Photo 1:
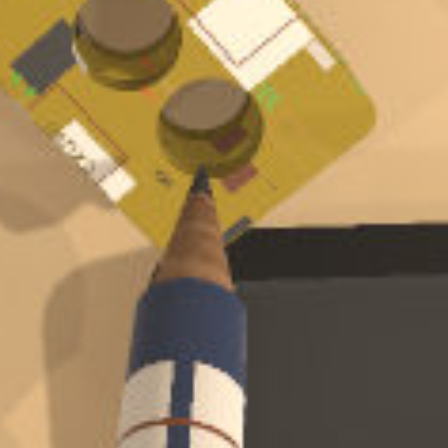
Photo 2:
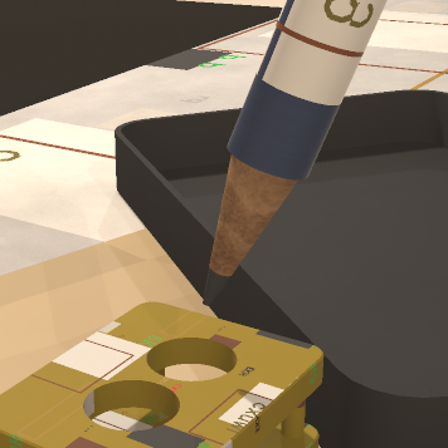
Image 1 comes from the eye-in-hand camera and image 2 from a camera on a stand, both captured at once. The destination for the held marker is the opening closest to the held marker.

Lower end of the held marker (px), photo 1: [202, 170]
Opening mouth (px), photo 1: [210, 129]
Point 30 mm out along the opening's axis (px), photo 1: [223, 193]
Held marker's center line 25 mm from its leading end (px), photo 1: [193, 276]
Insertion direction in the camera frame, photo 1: [0.00, -0.38, 0.93]
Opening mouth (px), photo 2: [191, 358]
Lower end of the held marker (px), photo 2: [206, 303]
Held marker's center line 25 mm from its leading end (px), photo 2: [251, 197]
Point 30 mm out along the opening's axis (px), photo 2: [191, 229]
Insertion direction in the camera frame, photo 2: [0.06, 0.91, 0.41]
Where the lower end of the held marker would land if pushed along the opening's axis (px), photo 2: [206, 361]
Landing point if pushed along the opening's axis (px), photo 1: [197, 142]

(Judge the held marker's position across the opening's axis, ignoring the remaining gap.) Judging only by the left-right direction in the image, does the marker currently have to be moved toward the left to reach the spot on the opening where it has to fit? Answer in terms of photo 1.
No

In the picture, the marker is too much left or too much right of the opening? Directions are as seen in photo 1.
Too much left

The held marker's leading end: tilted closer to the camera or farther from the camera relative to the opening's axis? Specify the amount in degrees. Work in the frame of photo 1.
18 degrees closer

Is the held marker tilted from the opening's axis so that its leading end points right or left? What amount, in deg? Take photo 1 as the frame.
10 degrees right

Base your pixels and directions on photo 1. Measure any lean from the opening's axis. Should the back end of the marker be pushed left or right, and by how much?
Right, 10°

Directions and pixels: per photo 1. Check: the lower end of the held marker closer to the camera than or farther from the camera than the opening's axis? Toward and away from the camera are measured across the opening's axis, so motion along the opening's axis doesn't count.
Farther
